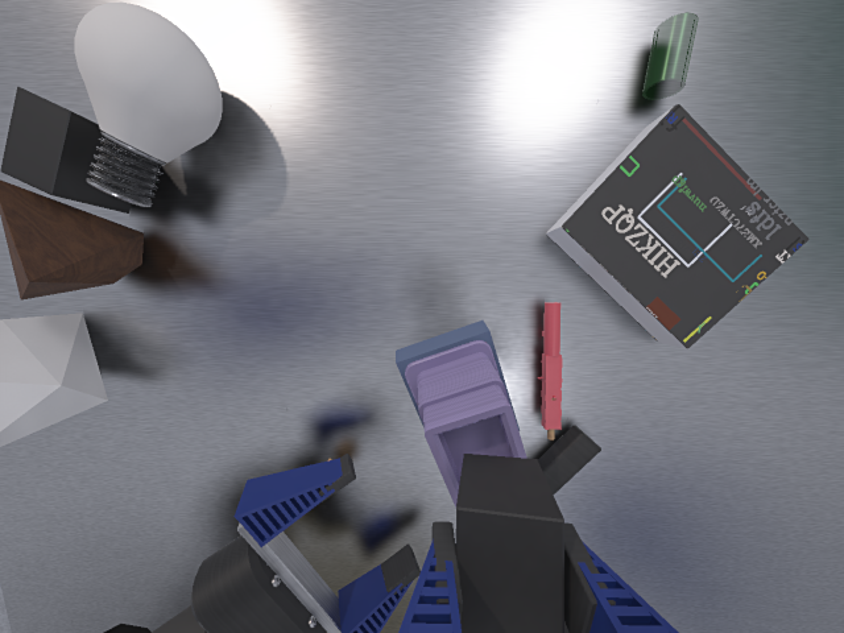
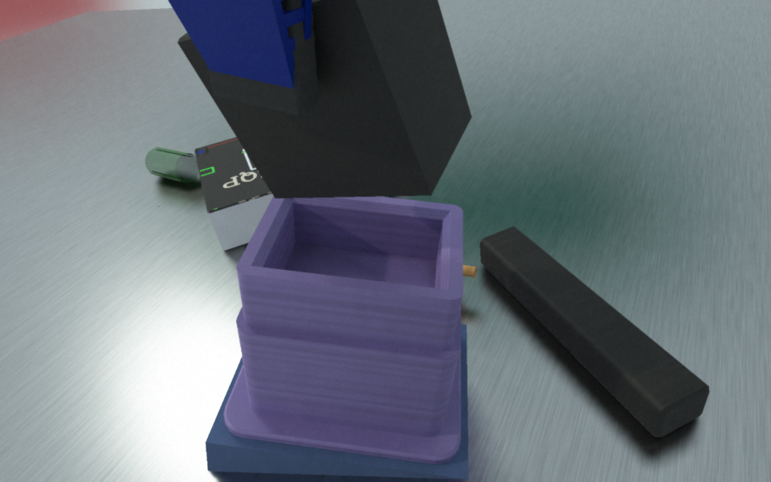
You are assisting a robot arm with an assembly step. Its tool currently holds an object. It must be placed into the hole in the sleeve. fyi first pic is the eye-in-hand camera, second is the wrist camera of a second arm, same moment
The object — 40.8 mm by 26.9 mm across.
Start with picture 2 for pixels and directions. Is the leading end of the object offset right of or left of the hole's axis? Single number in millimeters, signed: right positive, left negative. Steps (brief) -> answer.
Leading end at (372, 160), hole at (359, 235)
Gap along the axis ≈ 21.4 mm
Pushed straight in, it lands at (368, 234)
Its miss has a component of 8.8 px right
Scale that way ≈ 3.94 px/mm
Offset = 8.8 / 3.94 = 2.2 mm
Final answer: 2.2

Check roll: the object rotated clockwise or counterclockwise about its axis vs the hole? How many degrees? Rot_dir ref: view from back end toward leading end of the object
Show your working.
Across its leading end, its midline runs from (305, 164) to (451, 155)
Matched to the hole, that would run from (296, 180) to (456, 138)
So it's rolled about 18° clockwise
Final answer: clockwise, 18 degrees

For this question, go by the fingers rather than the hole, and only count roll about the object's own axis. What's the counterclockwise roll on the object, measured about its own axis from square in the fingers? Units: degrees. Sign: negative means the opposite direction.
1

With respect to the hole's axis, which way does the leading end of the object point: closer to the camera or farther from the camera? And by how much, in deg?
farther, 3 degrees

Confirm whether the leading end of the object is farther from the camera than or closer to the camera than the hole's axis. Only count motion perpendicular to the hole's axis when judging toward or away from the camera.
farther

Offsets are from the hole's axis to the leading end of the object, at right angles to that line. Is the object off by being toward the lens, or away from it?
Away from the lens, 0.7 mm.

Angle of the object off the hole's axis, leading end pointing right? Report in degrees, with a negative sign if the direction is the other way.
24

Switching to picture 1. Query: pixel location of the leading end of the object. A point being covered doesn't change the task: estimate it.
(499, 509)

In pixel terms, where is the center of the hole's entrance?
(483, 464)

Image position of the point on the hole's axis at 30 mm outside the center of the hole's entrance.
(501, 526)

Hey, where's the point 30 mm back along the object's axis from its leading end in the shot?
(505, 566)

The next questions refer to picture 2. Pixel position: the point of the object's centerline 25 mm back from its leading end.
(326, 60)

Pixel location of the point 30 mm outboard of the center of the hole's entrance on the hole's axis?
(363, 126)

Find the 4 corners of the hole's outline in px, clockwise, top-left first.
(292, 197), (443, 214), (440, 282), (262, 261)

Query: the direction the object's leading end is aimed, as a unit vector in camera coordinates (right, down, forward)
[0.35, 0.71, 0.61]

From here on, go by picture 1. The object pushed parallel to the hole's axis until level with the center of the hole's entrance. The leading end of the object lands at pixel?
(486, 467)
